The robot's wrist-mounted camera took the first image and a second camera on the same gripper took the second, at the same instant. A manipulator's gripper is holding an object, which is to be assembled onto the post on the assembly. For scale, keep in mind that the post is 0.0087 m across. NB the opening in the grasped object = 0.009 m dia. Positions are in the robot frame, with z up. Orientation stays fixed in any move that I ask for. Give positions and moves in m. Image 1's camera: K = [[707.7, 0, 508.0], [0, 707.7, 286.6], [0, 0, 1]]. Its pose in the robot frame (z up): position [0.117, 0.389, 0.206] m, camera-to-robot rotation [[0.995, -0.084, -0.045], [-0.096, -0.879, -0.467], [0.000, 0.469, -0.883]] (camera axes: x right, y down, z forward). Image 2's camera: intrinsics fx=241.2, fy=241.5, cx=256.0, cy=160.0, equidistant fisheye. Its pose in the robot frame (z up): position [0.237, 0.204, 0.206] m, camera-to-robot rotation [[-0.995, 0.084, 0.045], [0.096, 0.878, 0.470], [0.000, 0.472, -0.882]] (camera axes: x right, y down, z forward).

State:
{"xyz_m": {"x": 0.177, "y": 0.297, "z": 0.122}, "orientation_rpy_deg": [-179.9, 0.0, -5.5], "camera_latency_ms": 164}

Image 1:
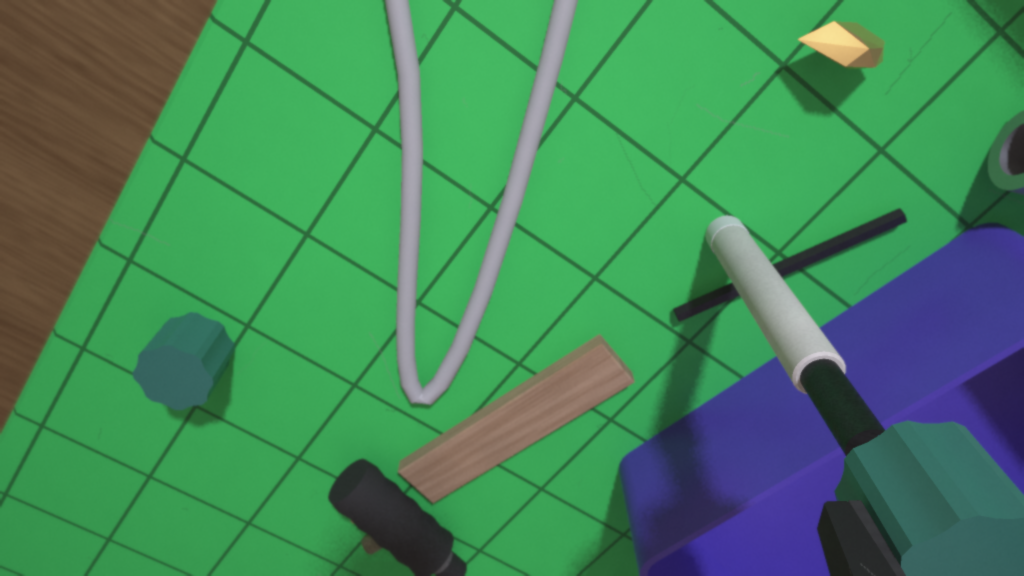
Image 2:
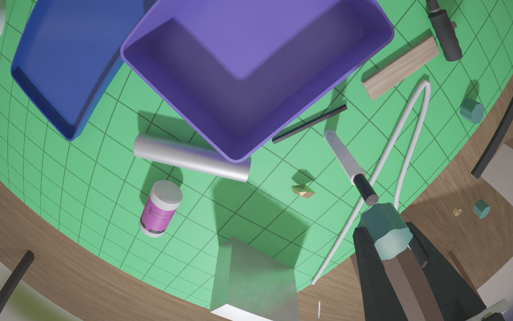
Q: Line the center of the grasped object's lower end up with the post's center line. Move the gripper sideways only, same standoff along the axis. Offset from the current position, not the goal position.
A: {"x": -0.001, "y": -0.004, "z": 0.000}
